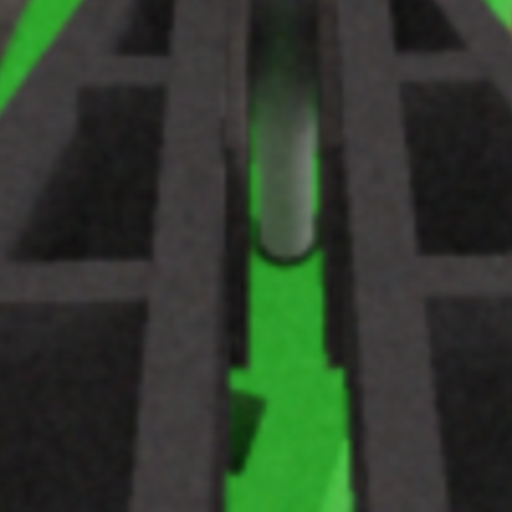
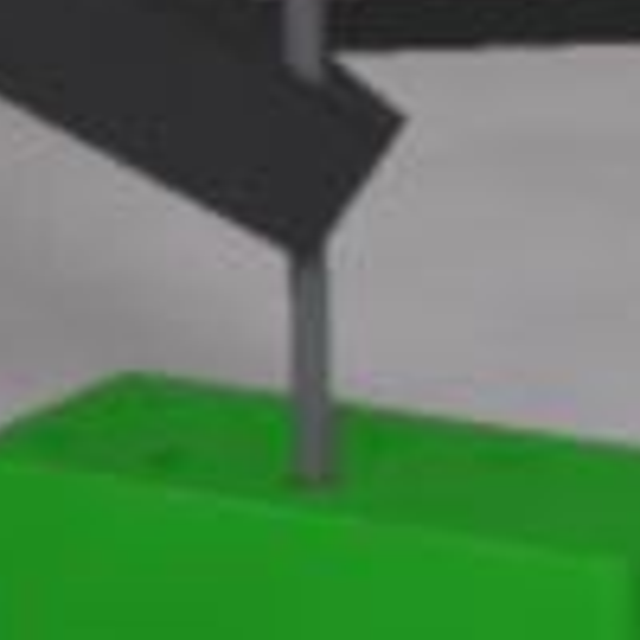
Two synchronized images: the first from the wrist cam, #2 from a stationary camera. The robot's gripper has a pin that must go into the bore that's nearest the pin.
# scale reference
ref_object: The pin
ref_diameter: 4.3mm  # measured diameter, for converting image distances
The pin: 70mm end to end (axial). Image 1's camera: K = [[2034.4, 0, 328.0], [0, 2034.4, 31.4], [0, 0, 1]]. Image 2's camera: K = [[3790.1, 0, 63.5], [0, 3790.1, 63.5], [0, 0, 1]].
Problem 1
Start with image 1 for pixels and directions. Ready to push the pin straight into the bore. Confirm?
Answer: Yes. It's lined up and straight, so guide it straight in.
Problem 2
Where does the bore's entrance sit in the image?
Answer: (286, 233)
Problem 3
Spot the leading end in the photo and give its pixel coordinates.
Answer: (286, 233)
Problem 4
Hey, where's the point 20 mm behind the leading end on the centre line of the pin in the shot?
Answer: (284, 136)
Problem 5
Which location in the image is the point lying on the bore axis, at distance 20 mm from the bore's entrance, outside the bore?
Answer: (284, 136)
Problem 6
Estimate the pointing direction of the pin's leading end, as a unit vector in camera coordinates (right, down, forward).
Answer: [-0.01, 0.45, 0.90]
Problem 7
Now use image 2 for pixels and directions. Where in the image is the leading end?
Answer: (313, 478)
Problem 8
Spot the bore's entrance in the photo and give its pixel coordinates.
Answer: (313, 479)
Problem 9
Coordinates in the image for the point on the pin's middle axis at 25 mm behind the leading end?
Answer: (308, 260)
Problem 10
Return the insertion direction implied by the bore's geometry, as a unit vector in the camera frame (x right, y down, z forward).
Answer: [0.03, 0.98, 0.20]
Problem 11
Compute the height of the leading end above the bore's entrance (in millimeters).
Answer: 0.2
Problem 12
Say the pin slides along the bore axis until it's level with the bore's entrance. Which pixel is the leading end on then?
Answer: (313, 479)
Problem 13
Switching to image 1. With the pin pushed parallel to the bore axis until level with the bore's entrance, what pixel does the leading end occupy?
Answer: (286, 233)
